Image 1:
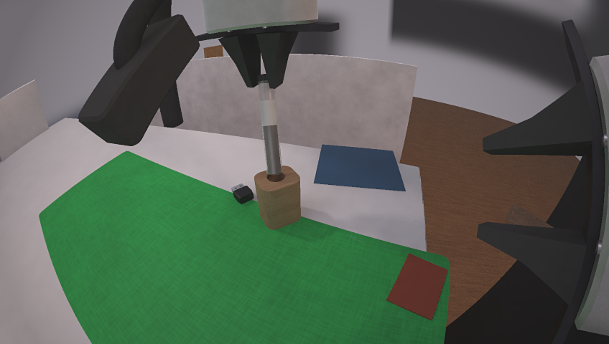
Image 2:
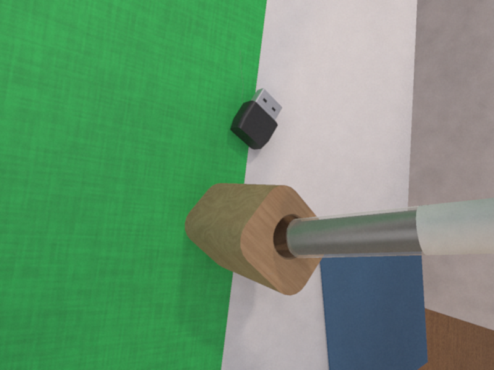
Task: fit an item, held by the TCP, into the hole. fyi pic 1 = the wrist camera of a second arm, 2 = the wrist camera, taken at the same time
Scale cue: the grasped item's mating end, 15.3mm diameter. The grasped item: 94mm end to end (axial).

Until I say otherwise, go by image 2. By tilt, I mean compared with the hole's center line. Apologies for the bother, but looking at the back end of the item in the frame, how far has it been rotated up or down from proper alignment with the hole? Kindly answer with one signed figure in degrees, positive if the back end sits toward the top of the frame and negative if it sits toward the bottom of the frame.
+14°

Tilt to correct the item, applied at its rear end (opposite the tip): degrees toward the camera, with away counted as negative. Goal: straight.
15°

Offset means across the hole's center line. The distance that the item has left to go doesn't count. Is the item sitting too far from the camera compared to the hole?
No

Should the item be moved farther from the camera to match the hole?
Yes
